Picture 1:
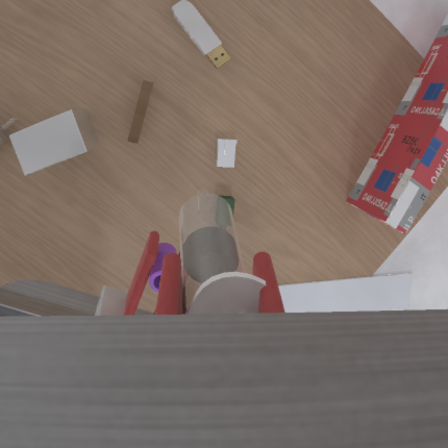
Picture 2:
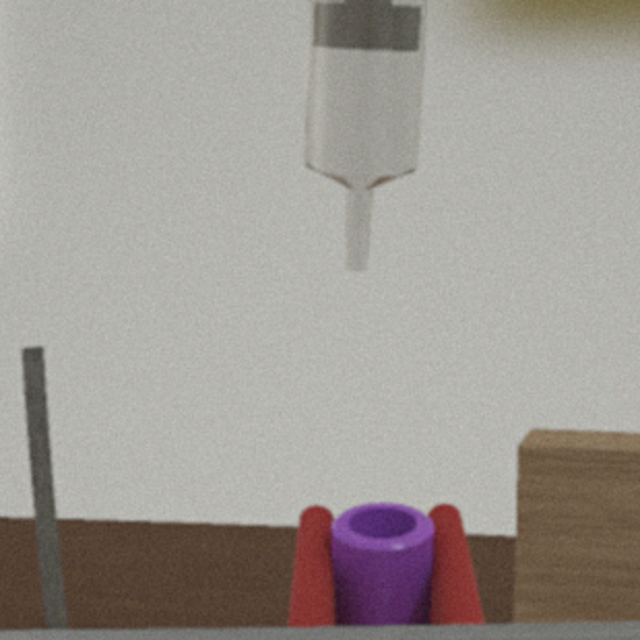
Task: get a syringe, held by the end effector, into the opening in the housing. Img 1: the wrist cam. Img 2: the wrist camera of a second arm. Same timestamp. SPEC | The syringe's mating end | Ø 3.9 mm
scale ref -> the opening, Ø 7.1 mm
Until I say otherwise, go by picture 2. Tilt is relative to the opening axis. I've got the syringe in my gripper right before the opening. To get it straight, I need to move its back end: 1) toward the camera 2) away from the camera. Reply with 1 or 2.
2
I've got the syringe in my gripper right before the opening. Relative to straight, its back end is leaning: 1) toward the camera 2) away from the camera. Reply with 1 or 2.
1
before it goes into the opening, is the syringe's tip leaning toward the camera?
no
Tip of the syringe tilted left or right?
Left
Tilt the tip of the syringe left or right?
Right
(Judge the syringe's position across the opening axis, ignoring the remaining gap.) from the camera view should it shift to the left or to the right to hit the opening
to the right
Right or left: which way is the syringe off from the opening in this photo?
It's off to the left.
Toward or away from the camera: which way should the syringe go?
Toward the camera
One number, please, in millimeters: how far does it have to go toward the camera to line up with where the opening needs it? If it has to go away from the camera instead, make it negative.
+46.9 mm
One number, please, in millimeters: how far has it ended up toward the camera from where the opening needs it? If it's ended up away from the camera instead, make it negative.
-46.9 mm
